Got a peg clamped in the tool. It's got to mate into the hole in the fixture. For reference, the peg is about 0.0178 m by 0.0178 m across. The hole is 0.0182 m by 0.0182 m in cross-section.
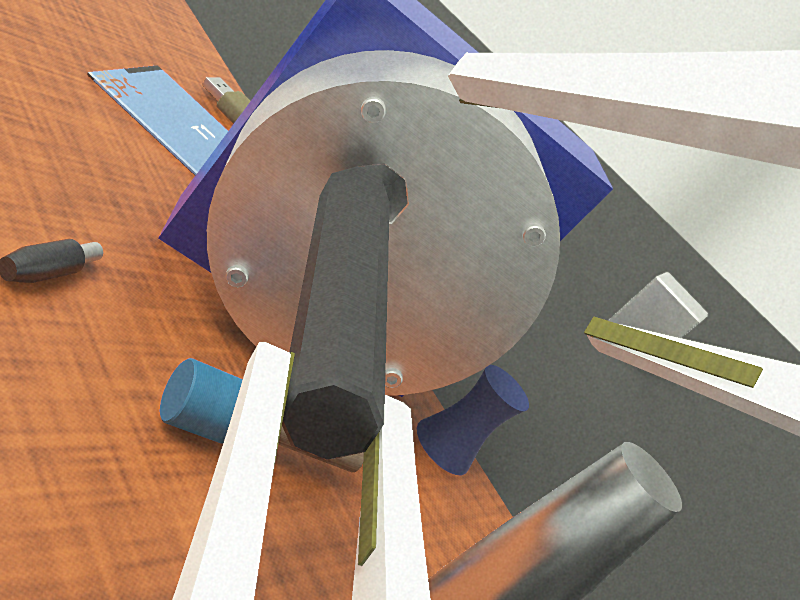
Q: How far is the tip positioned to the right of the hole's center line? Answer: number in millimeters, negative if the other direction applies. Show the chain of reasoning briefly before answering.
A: Tip at (354, 197), hole at (375, 195)
Gap along the axis ≈ 11.6 mm
Pushed straight in, it lands at (356, 180)
Its miss has a component of 19.5 px to the left
Scale that way ≈ 3.48 px/mm
Offset = 19.5 / 3.48 = 5.6 mm
Answer: -5.6

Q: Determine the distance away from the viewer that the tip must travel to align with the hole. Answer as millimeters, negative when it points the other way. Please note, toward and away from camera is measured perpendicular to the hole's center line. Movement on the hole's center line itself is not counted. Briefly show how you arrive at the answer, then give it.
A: Tip at (354, 197), hole at (375, 195)
Gap along the axis ≈ 11.6 mm
Pushed straight in, it lands at (356, 180)
Its miss has a component of 13.1 px toward the viewer
Scale that way ≈ 3.21 px/mm
Offset = 13.1 / 3.21 = 4.1 mm
Answer: 4.1
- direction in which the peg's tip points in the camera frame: [0.00, -0.51, 0.86]
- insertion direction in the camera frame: [0.00, -0.51, 0.86]
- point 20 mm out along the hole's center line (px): (373, 225)
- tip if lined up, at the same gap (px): (374, 212)
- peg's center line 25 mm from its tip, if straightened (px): (350, 238)
